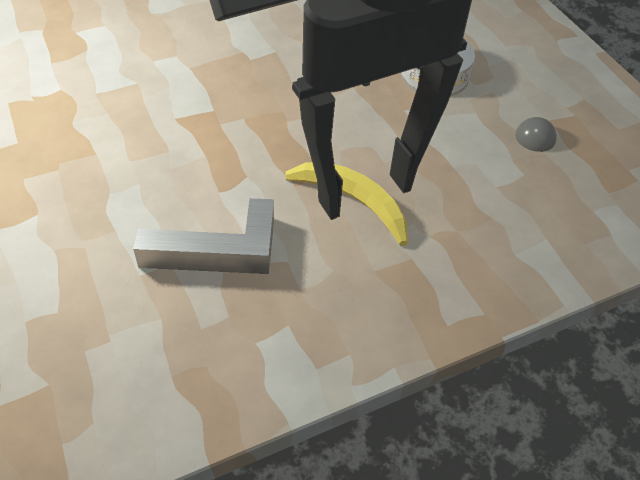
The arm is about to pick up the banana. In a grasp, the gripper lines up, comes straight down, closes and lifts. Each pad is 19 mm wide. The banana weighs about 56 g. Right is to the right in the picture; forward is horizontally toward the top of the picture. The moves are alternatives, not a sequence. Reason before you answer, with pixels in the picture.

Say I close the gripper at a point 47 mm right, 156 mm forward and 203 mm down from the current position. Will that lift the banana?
Open fingertips: [366, 221] and [407, 206]
Their height above the table: 7 mm
Way in: clear.
The fingers overlap it by 16 mm from their tips.
Width at the pads: 27 mm
Once gripped, the pads press on it about 5° from head-on.
Weight: about 56 g
Center of mass: [355, 191], 42 mm horizontally from the middle of where it's gripped
The pads can hold that.
Answer: Yes

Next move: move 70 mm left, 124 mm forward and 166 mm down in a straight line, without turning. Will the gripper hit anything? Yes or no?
Path of the gripper's tip: [365, 195] to [271, 211]
Height above the table: 210 mm to 44 mm
Nothing is in the way.
Answer: No
